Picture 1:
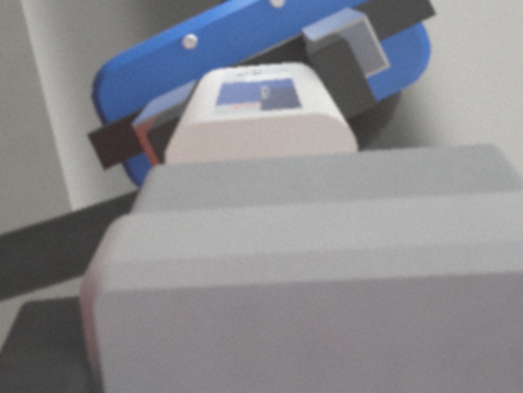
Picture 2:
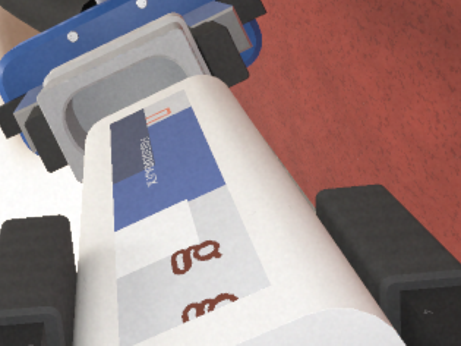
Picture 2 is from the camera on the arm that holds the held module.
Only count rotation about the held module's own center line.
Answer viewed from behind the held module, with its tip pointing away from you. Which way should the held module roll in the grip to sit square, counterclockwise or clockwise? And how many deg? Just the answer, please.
clockwise, 21 degrees

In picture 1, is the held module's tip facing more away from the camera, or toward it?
toward

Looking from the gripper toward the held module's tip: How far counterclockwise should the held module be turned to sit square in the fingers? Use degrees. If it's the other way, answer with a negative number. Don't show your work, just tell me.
-21

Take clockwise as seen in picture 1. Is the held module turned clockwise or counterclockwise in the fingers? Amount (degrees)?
clockwise, 21 degrees

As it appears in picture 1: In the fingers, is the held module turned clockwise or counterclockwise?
clockwise
